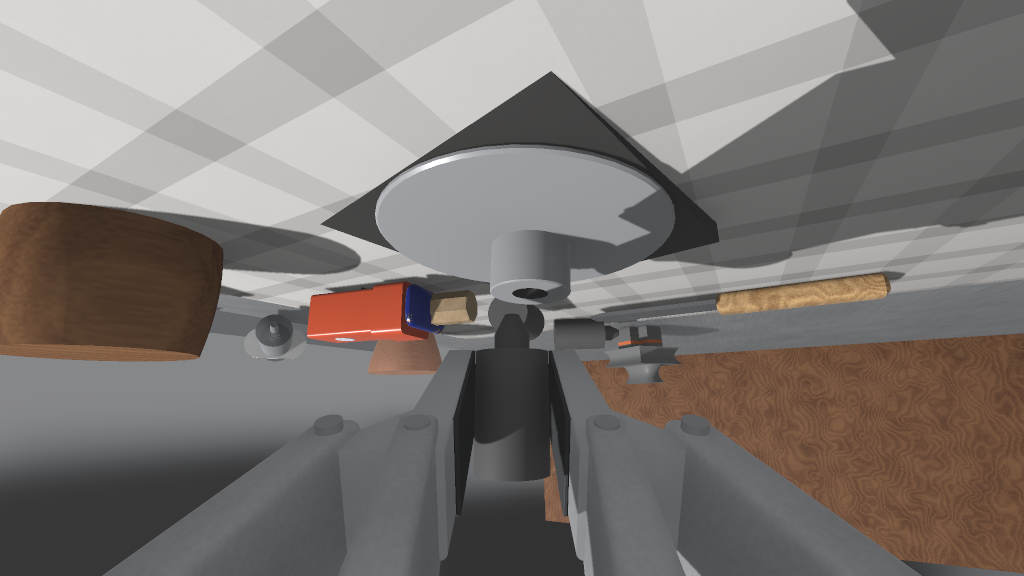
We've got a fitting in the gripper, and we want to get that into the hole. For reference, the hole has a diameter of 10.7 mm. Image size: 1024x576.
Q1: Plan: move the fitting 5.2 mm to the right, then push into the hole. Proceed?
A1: Not yet. Tilt the fitting's tail end 3.4° nearer to the camera, pivoting on its tip. Then make that move, and guide it straight in.
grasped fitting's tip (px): [511, 315]
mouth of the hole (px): [530, 293]
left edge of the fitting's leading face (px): [504, 315]
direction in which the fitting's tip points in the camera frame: [0.00, -0.97, 0.25]
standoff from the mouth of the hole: 6.7 mm
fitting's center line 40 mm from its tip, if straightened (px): [508, 463]
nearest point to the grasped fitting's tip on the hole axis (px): [529, 315]
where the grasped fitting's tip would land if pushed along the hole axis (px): [512, 293]
